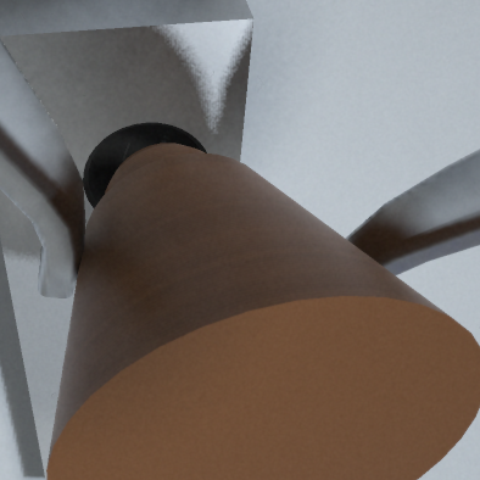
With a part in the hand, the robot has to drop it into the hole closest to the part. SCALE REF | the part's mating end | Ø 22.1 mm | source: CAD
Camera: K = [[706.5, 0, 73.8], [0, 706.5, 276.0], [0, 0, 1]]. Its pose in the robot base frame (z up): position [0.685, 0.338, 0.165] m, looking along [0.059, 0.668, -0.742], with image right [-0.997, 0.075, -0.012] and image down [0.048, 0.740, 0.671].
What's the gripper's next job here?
Swing the part's back end 9° to the left and 3° nearer to the camera, pivoting on its tip. Shift the part 2.0 mm to the left and 1.5 mm further from the camera. Then guide it straight in.
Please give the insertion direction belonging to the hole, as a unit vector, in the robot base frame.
[0.00, 0.00, -1.00]
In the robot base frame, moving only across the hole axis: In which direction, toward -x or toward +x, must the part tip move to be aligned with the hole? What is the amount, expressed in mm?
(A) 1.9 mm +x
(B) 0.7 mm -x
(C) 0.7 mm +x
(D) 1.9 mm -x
A
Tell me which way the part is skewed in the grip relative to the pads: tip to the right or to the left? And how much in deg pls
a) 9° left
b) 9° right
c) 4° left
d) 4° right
a
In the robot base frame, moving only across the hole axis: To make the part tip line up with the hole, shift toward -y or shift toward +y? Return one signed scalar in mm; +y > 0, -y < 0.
1.7
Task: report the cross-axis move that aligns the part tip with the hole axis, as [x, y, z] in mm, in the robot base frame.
[1.9, 1.7, 0.0]
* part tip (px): (159, 186)
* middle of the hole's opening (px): (147, 179)
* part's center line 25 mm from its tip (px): (196, 279)
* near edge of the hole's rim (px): (140, 128)
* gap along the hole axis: 4.8 mm
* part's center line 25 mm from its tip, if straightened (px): (171, 278)
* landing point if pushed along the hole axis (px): (157, 171)
